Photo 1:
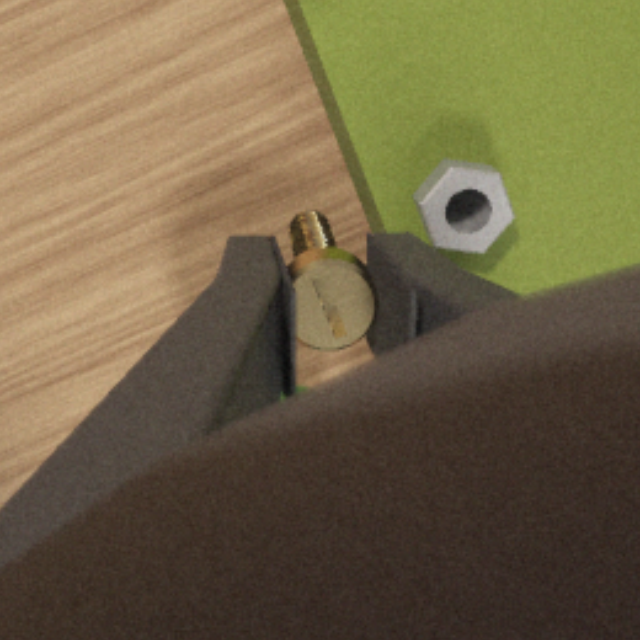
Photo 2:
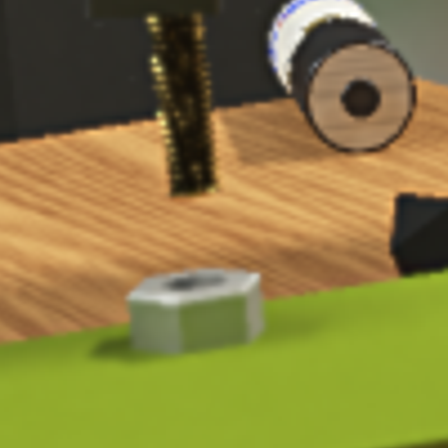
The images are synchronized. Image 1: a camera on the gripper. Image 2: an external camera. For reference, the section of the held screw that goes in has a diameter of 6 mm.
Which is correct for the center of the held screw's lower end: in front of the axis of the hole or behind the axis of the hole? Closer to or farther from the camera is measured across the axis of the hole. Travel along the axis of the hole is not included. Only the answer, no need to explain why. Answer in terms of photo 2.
Behind
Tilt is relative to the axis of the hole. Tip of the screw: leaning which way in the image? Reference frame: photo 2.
Right
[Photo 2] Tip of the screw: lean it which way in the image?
Left
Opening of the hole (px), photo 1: (468, 211)
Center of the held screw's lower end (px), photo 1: (309, 229)
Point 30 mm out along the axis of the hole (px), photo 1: (529, 274)
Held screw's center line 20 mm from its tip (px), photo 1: (321, 277)
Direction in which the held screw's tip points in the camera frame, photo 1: [0.04, -0.27, 0.96]
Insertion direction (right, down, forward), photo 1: [0.01, -0.23, 0.97]
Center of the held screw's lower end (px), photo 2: (195, 193)
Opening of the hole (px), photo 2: (193, 282)
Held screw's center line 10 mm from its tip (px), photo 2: (184, 98)
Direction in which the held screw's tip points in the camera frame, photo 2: [0.13, 0.91, 0.38]
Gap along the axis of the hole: 4.5 mm
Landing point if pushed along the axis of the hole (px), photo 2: (199, 236)
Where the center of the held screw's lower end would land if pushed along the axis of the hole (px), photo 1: (306, 221)
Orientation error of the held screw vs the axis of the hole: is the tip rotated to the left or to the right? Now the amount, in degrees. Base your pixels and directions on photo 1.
2° right
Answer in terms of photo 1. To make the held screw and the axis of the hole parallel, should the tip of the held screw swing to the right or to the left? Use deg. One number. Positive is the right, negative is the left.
-2
